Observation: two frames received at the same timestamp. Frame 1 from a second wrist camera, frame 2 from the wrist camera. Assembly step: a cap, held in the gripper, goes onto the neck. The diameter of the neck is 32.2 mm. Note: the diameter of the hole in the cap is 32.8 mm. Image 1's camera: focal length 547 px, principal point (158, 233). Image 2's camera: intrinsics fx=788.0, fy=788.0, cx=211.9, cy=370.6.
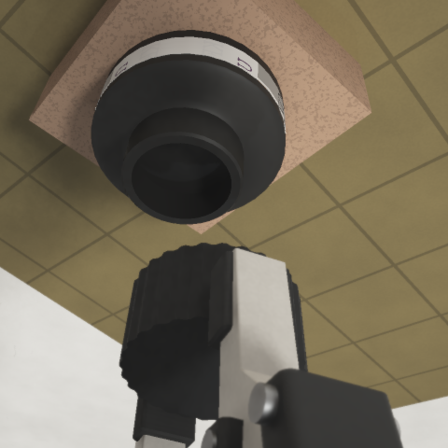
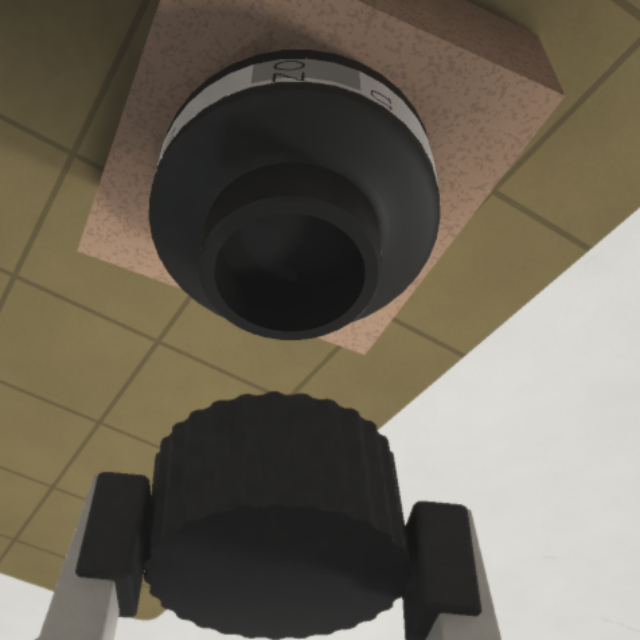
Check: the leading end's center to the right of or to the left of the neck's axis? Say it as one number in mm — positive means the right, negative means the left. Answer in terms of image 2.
-0.9
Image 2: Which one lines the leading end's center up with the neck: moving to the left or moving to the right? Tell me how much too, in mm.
Right, 0.9 mm
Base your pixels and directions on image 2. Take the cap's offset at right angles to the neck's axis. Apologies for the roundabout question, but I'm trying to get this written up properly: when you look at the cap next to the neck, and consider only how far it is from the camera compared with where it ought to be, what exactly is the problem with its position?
It's too far from the camera
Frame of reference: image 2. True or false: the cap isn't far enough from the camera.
False
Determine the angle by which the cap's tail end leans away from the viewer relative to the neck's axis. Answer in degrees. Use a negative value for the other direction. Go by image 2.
0
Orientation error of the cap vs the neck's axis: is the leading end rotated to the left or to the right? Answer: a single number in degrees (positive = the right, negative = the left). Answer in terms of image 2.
-4
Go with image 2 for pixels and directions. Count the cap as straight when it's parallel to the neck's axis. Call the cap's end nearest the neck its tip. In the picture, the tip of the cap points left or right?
left
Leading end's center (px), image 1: (214, 302)
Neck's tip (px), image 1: (181, 183)
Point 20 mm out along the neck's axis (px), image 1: (172, 239)
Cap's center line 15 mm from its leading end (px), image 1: (212, 358)
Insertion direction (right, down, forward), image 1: [0.13, -0.73, 0.68]
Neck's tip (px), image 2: (288, 276)
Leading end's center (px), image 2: (273, 471)
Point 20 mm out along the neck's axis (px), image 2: (285, 356)
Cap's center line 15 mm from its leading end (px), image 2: (275, 556)
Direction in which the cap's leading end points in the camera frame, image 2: [0.03, -0.72, 0.69]
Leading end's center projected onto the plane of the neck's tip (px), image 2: (281, 325)
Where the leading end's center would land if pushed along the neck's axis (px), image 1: (221, 198)
